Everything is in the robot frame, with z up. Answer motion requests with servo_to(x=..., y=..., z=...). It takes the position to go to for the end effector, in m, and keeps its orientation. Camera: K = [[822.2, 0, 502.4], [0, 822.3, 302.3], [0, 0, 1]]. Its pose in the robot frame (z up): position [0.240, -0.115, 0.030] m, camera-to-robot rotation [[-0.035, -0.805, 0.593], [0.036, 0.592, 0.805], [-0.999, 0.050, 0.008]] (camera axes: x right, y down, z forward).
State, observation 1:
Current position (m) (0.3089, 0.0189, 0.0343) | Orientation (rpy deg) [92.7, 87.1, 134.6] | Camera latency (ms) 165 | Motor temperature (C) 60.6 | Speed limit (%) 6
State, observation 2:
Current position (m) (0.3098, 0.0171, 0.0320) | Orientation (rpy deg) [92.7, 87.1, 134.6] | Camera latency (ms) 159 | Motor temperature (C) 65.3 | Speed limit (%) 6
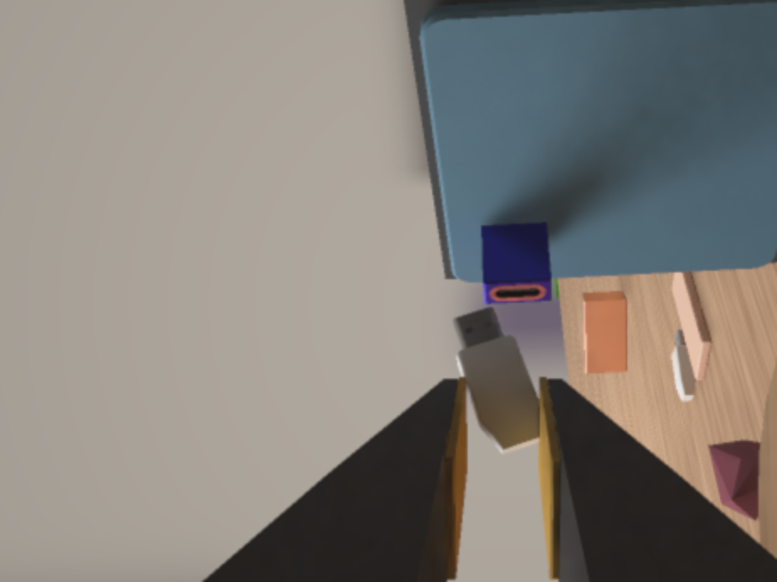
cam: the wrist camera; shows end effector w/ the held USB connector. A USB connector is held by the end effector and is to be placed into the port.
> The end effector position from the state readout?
(0.3098, 0.0171, 0.0320)
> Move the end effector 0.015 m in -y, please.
servo_to(x=0.3098, y=0.0021, z=0.0320)
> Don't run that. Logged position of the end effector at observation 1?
(0.3089, 0.0189, 0.0343)
